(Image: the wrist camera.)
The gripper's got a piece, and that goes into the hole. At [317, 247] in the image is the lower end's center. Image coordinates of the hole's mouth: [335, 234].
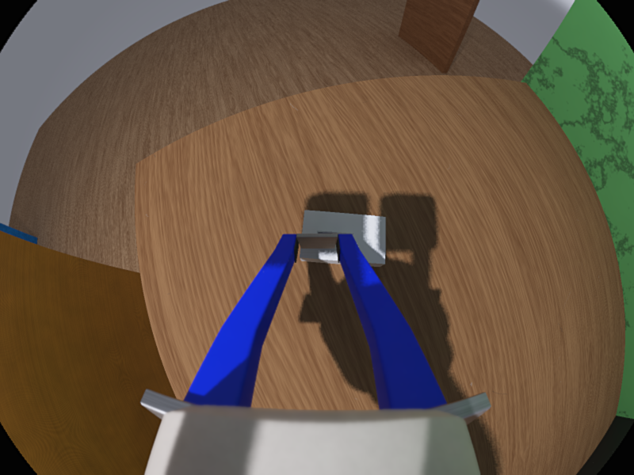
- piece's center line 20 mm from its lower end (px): [317, 240]
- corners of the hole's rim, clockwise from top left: [318, 231], [352, 234], [352, 238], [317, 235]
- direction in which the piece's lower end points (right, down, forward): [0.02, 0.26, 0.97]
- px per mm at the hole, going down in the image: 1.3
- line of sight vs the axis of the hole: 16 degrees
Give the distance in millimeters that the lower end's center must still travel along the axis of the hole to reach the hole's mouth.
Hard to tell at this size: roughly 0 to 6 mm. A closer look would help.
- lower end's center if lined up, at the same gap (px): [335, 234]
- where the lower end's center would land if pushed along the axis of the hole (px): [317, 247]
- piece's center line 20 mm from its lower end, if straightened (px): [317, 240]
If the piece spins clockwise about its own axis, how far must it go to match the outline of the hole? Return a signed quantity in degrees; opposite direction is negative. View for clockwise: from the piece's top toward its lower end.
+5
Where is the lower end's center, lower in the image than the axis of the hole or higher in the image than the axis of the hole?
lower
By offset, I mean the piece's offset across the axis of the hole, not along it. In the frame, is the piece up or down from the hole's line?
It's down from the line in the frame.
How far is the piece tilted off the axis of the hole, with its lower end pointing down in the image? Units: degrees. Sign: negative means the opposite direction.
0
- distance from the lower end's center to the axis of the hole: 16 mm
